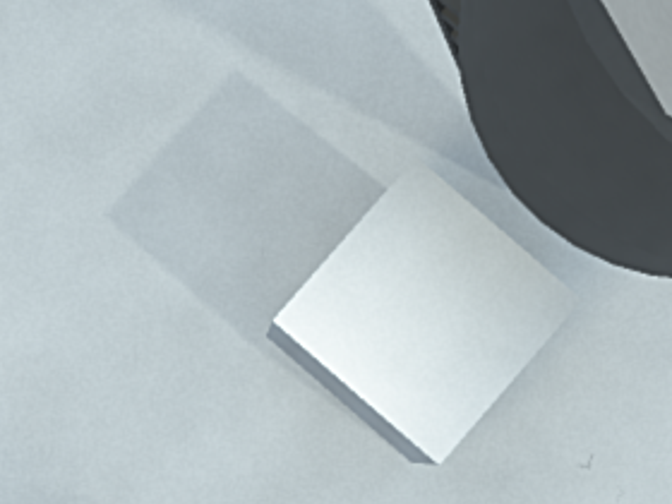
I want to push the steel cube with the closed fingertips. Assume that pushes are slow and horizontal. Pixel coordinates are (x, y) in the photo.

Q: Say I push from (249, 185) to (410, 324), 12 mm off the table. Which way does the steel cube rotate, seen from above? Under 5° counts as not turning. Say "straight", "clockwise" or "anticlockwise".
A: straight
